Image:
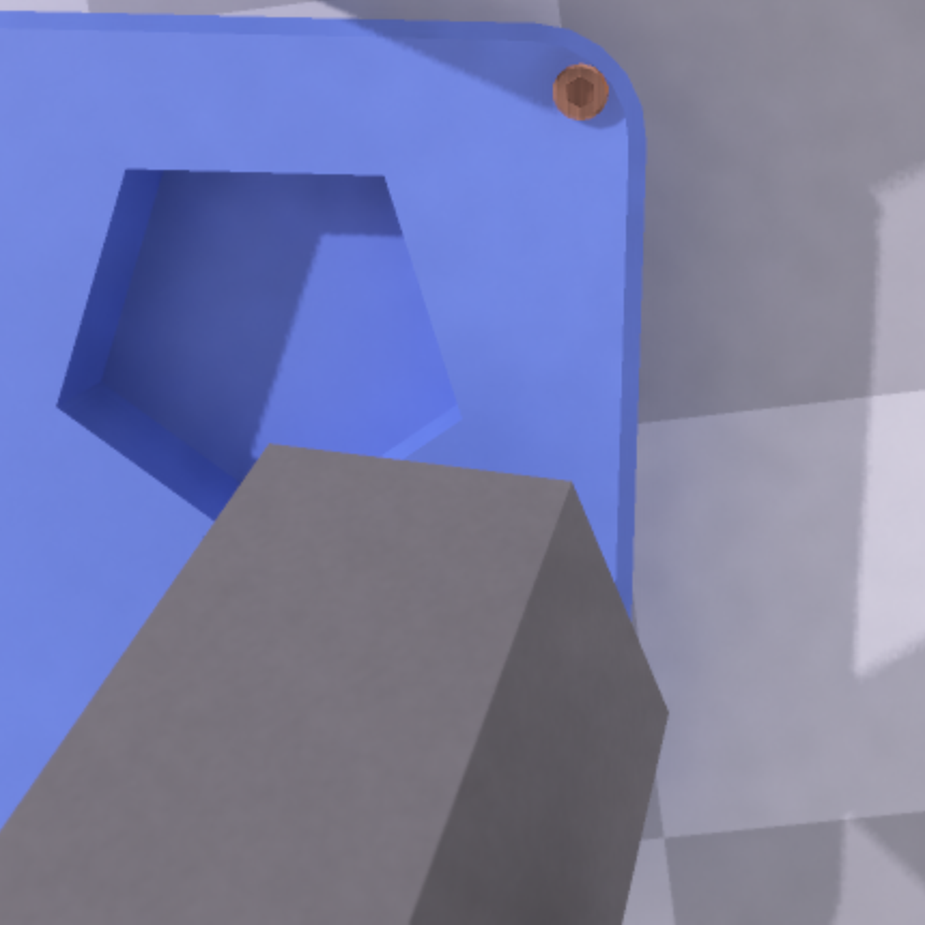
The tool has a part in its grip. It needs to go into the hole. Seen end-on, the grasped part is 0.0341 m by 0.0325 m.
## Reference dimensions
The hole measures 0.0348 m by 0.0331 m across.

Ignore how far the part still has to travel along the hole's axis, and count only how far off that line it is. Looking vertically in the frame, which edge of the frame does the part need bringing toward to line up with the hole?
The top edge

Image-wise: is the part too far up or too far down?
Too far down

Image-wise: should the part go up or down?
Up

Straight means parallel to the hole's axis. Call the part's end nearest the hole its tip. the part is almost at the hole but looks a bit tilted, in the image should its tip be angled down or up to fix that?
its tip should be angled down.

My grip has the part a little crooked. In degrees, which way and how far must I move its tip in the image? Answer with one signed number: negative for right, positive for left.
11.4°

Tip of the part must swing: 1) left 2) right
1

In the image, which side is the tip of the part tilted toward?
Right

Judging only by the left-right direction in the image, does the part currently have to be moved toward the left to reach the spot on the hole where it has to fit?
Yes

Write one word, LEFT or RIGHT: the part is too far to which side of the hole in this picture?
RIGHT

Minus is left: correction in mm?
-17.6 mm
